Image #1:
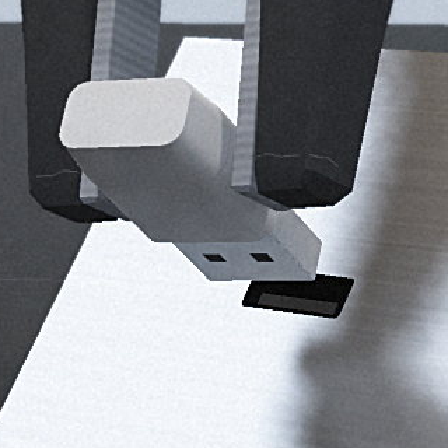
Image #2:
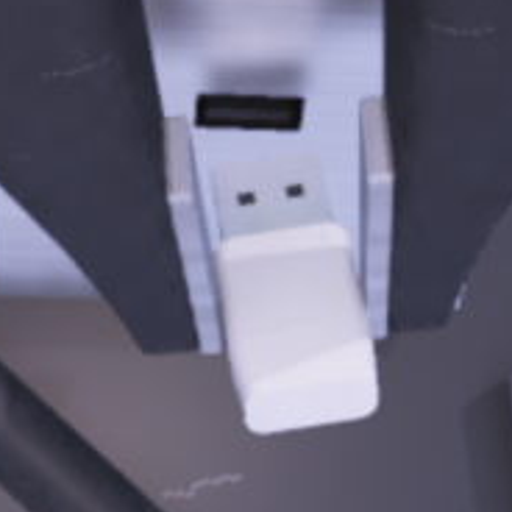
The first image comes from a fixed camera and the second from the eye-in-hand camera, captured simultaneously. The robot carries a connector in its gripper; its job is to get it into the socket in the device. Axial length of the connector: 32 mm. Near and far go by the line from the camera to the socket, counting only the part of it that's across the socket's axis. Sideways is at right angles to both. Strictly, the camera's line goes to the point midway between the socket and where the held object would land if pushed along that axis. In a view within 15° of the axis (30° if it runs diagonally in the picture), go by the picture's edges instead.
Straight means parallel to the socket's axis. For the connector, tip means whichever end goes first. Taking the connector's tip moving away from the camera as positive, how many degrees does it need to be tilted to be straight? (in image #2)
7°
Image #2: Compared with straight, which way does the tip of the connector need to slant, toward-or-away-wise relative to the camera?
Away from the camera
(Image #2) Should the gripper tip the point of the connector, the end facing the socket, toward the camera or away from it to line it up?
Away from it
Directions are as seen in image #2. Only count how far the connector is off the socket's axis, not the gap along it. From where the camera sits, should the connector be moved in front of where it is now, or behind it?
in front
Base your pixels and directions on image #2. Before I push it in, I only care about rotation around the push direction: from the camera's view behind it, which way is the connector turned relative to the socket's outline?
Counterclockwise
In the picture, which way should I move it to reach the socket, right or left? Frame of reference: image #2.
left
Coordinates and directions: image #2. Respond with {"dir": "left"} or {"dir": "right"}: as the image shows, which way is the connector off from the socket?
{"dir": "right"}
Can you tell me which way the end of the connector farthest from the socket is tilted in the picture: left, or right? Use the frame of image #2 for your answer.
Right
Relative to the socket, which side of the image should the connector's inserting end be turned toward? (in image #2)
Right
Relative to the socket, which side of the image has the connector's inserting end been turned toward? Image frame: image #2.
Left
